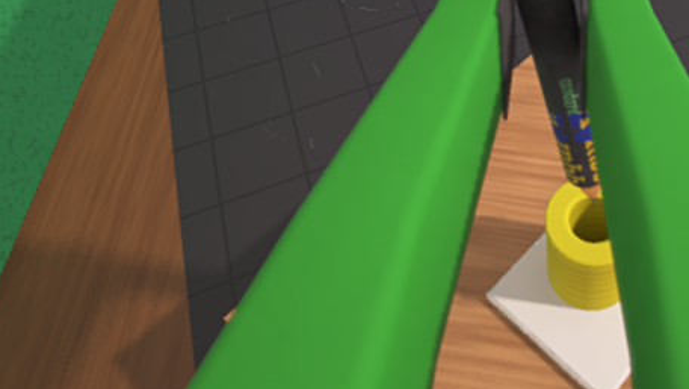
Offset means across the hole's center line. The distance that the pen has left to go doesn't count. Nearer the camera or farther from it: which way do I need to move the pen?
Farther from it.
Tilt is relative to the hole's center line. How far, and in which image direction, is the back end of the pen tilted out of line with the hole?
8° to the left
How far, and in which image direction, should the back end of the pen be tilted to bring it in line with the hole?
8° to the right
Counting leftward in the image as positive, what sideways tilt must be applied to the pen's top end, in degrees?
-8°
